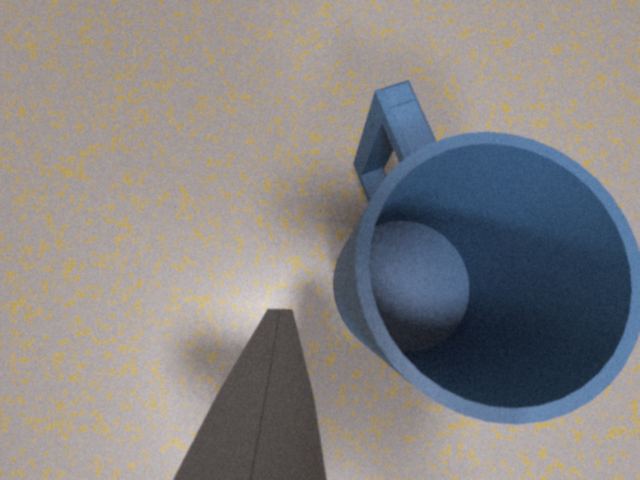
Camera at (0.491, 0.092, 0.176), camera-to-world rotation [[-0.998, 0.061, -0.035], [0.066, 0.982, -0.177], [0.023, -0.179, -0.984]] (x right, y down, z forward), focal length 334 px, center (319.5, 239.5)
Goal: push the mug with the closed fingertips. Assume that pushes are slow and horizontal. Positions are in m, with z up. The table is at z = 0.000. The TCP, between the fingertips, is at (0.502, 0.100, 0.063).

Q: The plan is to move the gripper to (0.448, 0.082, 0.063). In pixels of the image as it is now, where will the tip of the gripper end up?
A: (433, 264)

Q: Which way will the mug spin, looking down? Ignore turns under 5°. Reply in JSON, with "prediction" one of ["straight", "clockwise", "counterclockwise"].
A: {"prediction": "straight"}

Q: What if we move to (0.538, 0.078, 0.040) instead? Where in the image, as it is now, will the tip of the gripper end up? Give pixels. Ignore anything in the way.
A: (193, 273)

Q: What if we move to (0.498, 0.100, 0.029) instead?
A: (296, 320)

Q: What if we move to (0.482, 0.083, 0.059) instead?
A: (335, 273)

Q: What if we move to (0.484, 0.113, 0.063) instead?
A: (336, 366)

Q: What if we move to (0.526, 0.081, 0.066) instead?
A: (201, 273)

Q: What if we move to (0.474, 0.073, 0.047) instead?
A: (351, 247)

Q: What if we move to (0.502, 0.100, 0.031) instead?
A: (287, 321)

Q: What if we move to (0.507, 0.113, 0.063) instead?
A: (267, 370)
